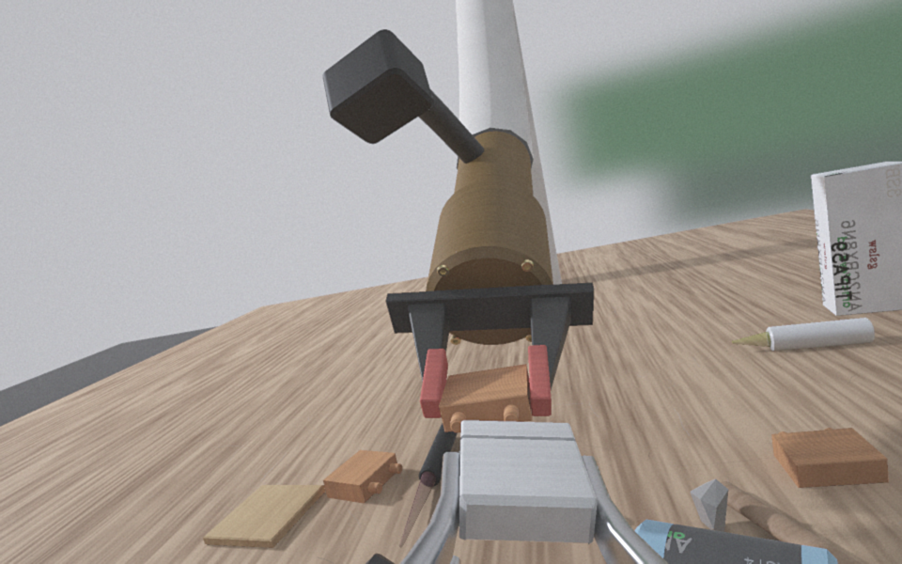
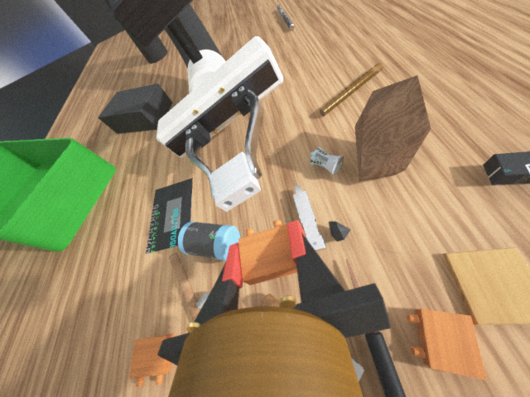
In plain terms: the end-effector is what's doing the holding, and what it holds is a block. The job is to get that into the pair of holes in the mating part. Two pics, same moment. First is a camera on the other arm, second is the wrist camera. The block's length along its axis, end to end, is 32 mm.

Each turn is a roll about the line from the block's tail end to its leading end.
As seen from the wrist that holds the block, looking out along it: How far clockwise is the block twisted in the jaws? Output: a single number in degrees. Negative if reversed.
7
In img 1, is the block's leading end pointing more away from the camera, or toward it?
Toward
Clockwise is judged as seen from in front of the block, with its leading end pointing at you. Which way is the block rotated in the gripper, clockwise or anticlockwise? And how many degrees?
7° anticlockwise
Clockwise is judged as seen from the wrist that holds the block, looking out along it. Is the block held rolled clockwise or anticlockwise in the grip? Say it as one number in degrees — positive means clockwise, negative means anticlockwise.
7
